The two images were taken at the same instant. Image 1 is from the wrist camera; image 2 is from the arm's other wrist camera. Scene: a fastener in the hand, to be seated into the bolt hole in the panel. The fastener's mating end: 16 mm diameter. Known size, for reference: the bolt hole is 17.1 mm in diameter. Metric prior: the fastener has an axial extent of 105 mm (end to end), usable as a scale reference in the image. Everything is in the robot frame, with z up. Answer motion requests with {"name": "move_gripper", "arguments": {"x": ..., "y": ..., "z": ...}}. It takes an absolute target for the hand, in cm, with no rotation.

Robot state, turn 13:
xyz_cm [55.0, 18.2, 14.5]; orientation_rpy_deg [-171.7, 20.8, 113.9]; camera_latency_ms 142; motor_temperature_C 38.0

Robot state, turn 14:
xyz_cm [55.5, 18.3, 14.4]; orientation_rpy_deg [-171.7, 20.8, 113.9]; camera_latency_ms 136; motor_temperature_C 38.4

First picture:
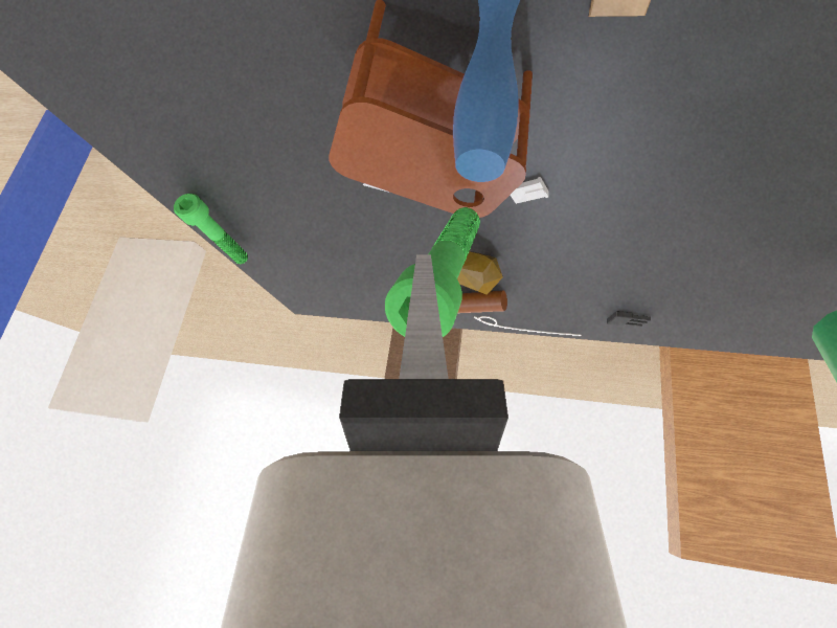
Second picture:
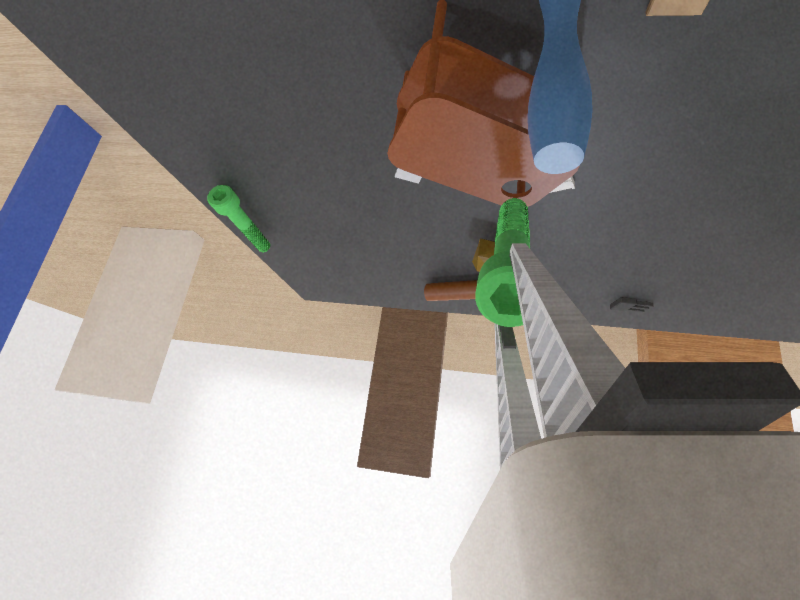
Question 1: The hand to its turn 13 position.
{"name": "move_gripper", "arguments": {"x": 55.0, "y": 18.2, "z": 14.5}}
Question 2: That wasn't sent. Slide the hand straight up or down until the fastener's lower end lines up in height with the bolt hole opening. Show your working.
Now at [55.5, 18.3, 14.4]
Move by [0.0, 0.0, -1.2]
x: 55.5 + 0.0 = 55.5
y: 18.3 + 0.0 = 18.3
z: 14.4 - 1.2 = 13.2
Answer: {"name": "move_gripper", "arguments": {"x": 55.5, "y": 18.3, "z": 13.2}}
